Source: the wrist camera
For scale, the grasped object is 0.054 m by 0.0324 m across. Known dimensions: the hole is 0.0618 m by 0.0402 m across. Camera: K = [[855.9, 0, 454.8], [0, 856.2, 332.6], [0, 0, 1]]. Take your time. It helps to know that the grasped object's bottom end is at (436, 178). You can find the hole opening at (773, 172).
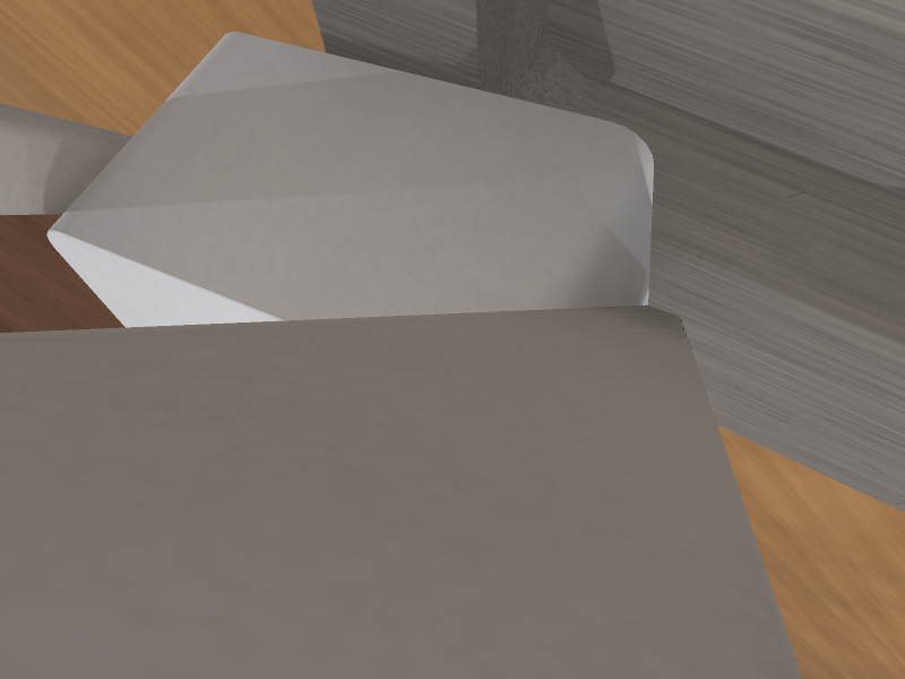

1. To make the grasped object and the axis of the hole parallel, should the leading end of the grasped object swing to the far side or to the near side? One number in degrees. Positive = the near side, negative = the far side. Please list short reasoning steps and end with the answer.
Leading end at (436, 178)
20 mm back along its center line: (350, 306)
If it were straight, that would be at (352, 314)
The difference has a component of 6.4 px to the near side
At about 2.82 px/mm, that's 6.4 / 2.82 = 2.3 mm
Its back end leans asin(2.3 / 20) = 7° that way, so its leading end points to the far side
Answer: 7

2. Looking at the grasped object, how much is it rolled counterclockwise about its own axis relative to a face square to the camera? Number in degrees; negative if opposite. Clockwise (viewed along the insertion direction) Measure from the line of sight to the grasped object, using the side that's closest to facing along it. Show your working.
Across its leading end, its midline runs from (260, 127) to (651, 240)
Square to the camera, that would run from (244, 45) to (616, 303)
So it's rolled about 32° counterclockwise
Answer: 32

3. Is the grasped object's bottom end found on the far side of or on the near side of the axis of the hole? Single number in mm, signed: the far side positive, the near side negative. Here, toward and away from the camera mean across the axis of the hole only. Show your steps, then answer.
Leading end at (436, 178), hole at (773, 172)
Gap along the axis ≈ 4.6 mm
Pushed straight in, it lands at (454, 149)
Its miss has a component of 127.9 px to the far side
Scale that way ≈ 5.14 px/mm
Offset = 127.9 / 5.14 = 24.9 mm
Answer: 24.9

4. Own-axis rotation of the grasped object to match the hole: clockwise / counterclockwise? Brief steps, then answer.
Across its leading end, its midline runs from (260, 127) to (651, 240)
Matched to the hole, that would run from (249, 98) to (646, 267)
So it's rolled about 11° counterclockwise
Answer: Clockwise
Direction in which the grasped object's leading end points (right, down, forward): [0.47, -0.78, 0.41]
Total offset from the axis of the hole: 39.4 mm
